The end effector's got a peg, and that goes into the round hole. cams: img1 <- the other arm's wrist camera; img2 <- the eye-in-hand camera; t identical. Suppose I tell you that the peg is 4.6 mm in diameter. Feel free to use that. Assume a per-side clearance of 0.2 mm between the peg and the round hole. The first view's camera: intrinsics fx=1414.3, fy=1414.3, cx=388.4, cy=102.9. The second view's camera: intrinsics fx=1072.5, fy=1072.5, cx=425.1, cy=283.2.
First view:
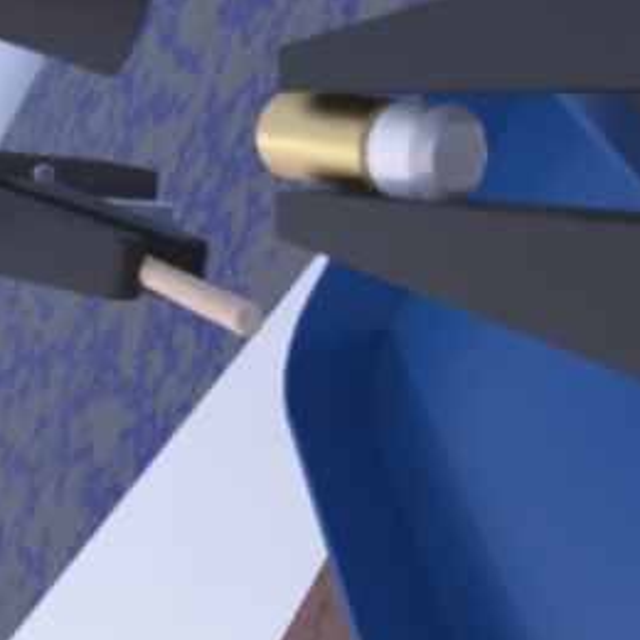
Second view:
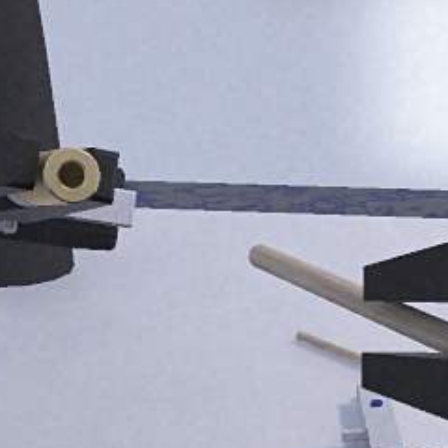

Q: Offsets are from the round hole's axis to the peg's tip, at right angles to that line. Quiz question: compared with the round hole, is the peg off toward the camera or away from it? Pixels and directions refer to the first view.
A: Away from it
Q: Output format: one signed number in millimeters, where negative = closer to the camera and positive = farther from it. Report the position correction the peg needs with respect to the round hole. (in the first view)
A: -18
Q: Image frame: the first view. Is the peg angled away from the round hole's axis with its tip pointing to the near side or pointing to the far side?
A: near side
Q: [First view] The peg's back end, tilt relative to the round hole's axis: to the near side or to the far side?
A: far side
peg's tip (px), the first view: x=250, y=320
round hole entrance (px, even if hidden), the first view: x=293, y=133
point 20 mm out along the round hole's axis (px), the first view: x=210, y=121
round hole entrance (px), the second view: x=72, y=175
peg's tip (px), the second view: x=258, y=255
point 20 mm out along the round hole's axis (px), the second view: x=109, y=170
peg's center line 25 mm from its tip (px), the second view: x=323, y=284
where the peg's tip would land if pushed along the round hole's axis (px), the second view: x=201, y=253
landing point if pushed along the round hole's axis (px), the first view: x=355, y=357
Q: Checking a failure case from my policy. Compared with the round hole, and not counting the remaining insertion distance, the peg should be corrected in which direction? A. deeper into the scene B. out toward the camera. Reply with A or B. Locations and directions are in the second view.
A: B
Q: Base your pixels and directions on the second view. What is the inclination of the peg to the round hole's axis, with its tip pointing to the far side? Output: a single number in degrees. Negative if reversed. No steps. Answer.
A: +1
